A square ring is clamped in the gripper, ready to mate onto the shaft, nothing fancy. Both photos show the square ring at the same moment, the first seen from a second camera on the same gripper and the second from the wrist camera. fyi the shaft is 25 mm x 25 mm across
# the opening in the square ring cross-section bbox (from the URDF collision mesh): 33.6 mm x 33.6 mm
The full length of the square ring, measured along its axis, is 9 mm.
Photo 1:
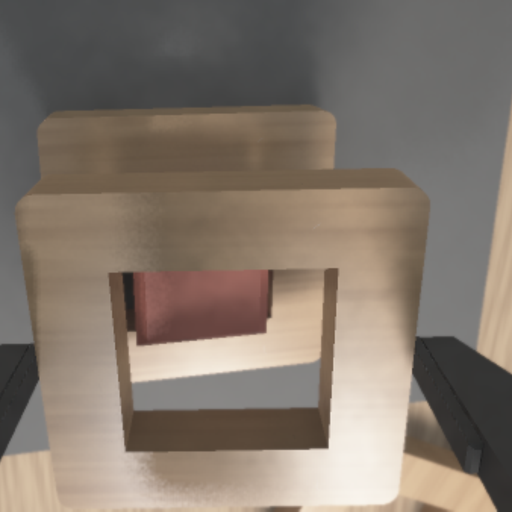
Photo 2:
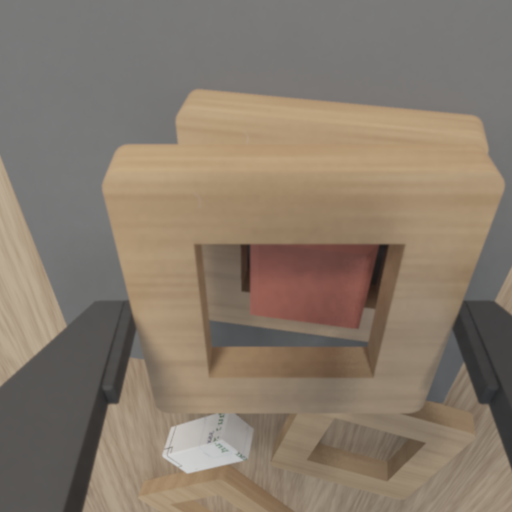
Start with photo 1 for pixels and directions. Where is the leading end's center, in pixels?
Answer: [224, 330]
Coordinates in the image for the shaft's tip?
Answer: [204, 285]
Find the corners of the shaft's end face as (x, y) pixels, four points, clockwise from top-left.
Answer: [143, 235], [261, 227], [259, 331], [147, 342]
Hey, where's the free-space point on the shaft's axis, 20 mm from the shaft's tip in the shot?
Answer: [223, 356]
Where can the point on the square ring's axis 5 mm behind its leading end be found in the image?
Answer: [224, 349]
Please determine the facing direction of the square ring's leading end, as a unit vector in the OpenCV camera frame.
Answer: [0.00, -0.28, 0.96]
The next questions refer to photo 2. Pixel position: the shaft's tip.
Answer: [307, 287]
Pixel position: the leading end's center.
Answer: [292, 287]
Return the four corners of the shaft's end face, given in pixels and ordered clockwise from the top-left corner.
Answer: [258, 242], [367, 255], [350, 328], [257, 315]
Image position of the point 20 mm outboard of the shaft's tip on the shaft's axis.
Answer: [296, 362]
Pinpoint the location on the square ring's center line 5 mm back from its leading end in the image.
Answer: [294, 305]
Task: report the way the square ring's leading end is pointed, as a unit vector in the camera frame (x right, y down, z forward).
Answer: [0.00, -0.72, 0.70]
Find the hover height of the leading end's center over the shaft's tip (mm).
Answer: 6 mm
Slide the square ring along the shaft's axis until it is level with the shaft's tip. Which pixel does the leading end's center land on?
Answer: [296, 266]
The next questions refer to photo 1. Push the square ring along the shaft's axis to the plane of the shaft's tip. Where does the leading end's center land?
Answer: [218, 310]
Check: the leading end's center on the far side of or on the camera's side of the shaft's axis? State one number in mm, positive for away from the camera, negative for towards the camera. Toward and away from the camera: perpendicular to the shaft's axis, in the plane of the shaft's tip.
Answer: 6
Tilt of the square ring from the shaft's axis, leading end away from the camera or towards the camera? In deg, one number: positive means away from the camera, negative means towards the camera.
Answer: -1
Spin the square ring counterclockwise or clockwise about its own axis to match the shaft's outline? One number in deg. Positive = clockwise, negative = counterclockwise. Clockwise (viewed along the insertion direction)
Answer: 1
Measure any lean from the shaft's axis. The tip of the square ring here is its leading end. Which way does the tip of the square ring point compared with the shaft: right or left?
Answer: Right
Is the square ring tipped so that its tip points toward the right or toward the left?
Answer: Its tip points toward the right.
